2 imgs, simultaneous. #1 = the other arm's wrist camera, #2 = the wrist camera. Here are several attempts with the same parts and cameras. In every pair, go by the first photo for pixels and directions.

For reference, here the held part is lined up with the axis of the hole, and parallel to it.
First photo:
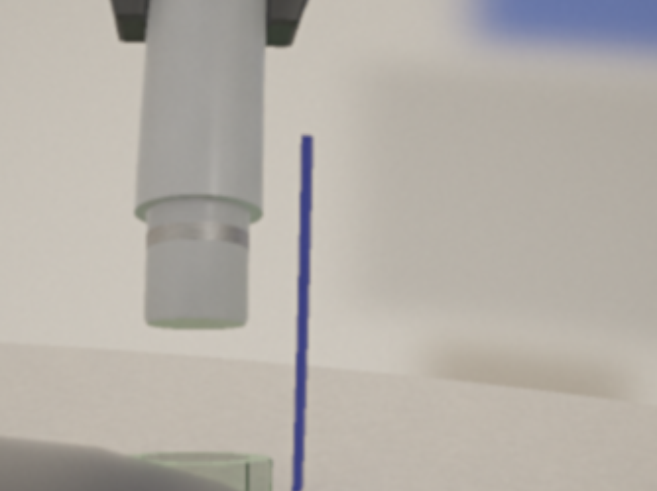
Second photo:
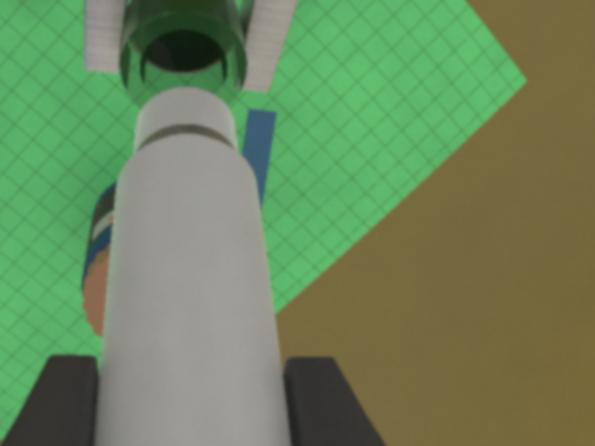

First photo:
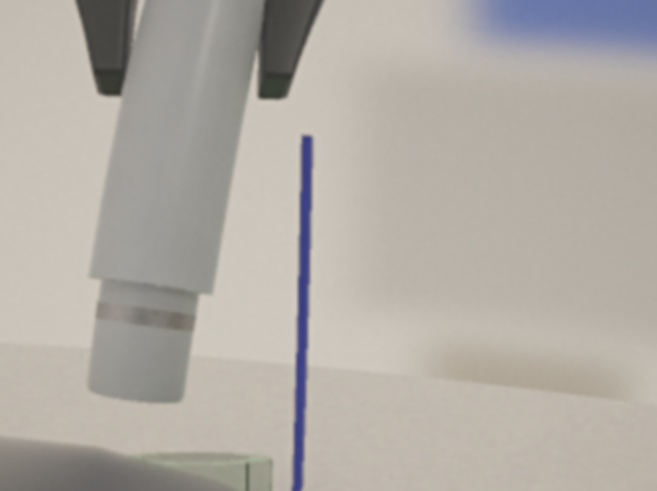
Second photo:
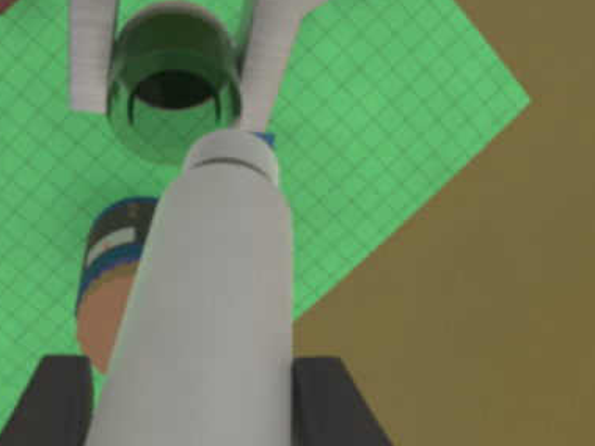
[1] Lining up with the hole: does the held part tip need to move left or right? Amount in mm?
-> Right, 10 mm

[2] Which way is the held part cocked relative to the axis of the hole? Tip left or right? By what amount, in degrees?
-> Left, 8°

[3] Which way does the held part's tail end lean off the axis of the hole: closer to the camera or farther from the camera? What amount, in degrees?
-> Closer, 8°

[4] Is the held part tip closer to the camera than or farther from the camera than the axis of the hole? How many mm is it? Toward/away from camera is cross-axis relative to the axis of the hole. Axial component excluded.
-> Farther, 6 mm
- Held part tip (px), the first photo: (134, 394)
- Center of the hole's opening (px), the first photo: (195, 457)
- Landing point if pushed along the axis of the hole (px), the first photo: (134, 454)
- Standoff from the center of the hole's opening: 10 mm

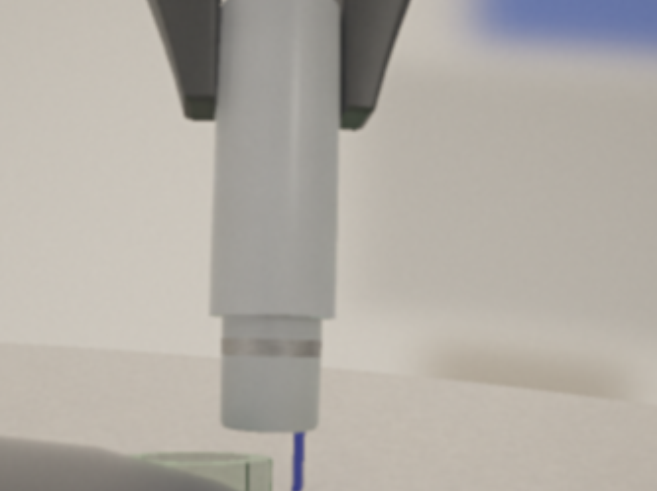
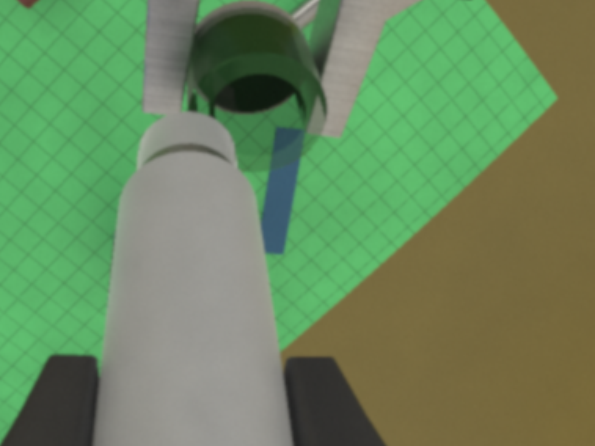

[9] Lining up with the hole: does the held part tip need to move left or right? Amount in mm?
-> Left, 12 mm

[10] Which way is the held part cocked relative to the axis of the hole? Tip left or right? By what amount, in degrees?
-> Left, 1°

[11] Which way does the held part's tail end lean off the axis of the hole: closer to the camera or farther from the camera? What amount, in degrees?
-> Closer, 5°

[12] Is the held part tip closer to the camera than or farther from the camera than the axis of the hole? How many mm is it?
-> Farther, 6 mm
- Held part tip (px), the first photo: (269, 426)
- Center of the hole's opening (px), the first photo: (195, 457)
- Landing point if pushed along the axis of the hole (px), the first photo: (269, 454)
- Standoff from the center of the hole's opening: 5 mm

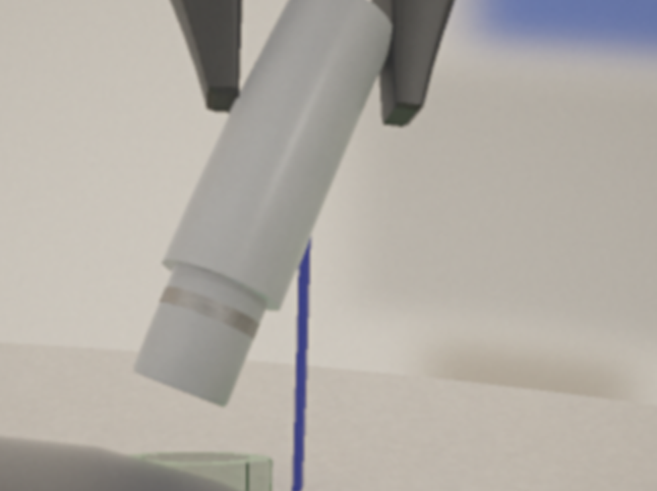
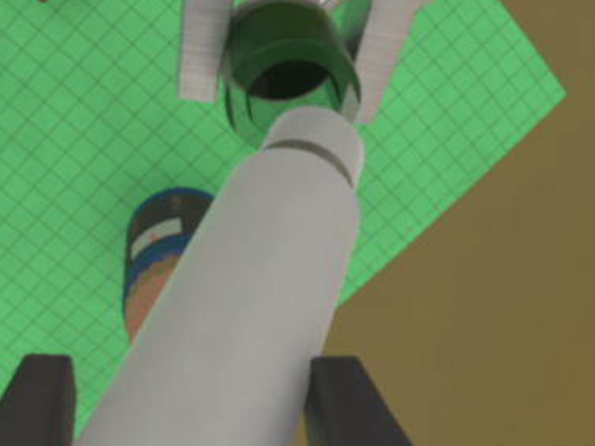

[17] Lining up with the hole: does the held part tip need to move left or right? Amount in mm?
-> Right, 3 mm

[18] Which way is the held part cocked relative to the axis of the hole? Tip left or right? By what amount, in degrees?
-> Left, 21°

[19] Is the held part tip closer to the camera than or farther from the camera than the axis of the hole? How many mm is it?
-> Farther, 3 mm
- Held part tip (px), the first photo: (178, 389)
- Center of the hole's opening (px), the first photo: (195, 457)
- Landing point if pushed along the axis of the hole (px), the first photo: (178, 455)
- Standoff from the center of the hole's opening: 11 mm
